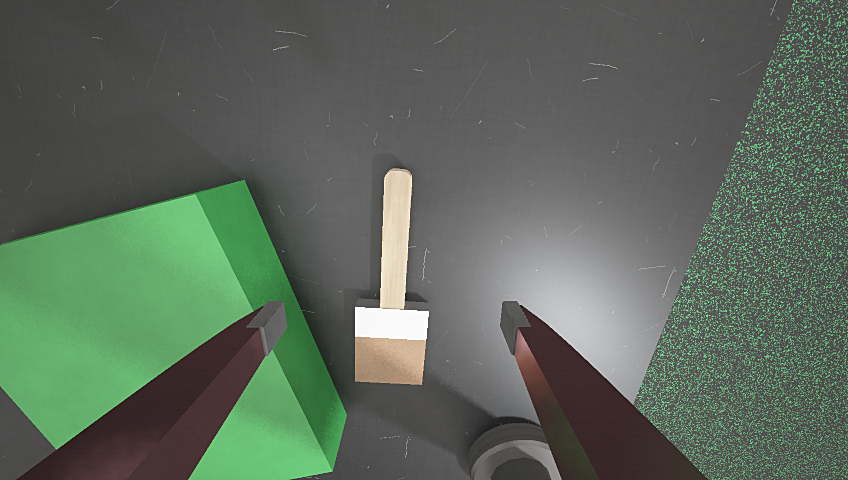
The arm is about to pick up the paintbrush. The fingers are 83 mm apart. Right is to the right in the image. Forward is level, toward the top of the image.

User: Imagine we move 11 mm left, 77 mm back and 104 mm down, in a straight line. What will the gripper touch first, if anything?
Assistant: Nothing
